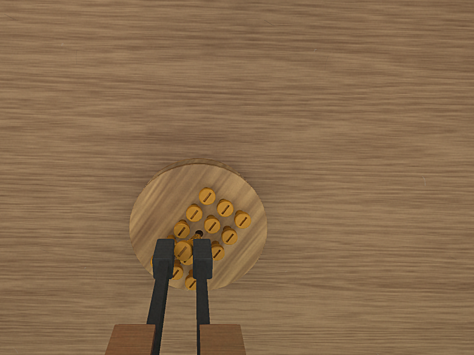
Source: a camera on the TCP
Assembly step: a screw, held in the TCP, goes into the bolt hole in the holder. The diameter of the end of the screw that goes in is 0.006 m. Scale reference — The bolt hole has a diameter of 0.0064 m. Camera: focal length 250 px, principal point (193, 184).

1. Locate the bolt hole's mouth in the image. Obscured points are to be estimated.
(199, 233)

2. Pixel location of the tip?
(197, 237)

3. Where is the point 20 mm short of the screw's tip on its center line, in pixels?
(190, 244)

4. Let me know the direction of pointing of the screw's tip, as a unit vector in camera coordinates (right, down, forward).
[0.25, -0.02, 0.97]

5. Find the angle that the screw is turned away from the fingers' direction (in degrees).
24

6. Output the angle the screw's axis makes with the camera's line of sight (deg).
19

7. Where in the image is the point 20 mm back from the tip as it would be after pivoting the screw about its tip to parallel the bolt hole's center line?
(197, 251)

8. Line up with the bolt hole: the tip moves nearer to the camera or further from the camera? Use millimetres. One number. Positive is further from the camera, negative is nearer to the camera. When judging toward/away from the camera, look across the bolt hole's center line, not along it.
2.4

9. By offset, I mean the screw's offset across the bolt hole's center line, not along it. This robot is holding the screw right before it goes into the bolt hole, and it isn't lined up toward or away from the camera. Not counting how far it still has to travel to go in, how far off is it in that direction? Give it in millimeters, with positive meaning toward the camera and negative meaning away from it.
+2.4 mm

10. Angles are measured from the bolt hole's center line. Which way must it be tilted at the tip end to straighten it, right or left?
left

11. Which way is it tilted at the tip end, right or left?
right

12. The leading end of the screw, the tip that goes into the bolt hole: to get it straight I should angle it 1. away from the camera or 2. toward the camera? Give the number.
2

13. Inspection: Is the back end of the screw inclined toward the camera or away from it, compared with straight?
The back end is inclined 14° toward the camera.
